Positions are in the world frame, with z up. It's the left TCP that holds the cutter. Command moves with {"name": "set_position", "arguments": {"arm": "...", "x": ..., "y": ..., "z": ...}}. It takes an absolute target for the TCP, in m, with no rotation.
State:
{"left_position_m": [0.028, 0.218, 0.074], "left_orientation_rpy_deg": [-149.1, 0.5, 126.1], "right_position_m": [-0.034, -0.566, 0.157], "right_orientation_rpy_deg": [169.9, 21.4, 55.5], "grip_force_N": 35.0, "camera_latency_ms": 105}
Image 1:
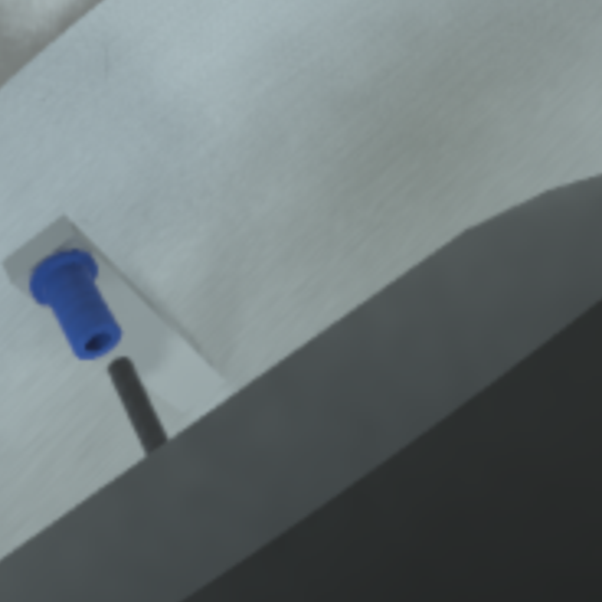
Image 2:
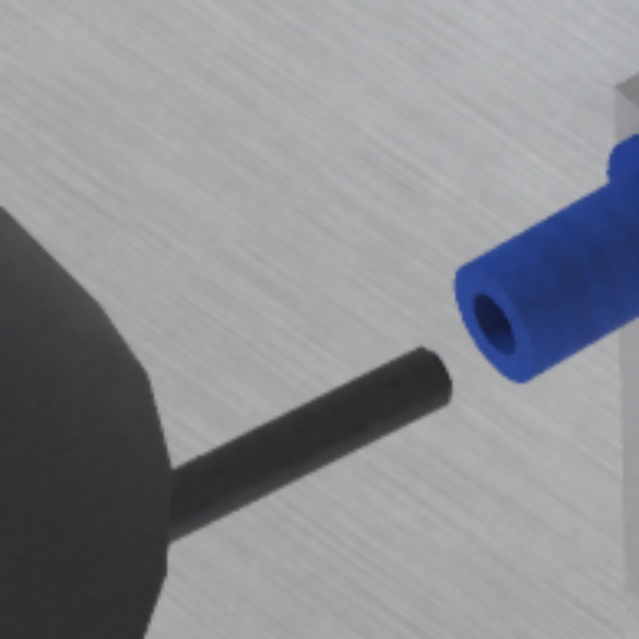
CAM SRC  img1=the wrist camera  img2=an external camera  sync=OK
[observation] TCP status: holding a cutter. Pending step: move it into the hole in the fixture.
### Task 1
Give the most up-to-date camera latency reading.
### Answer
105 ms
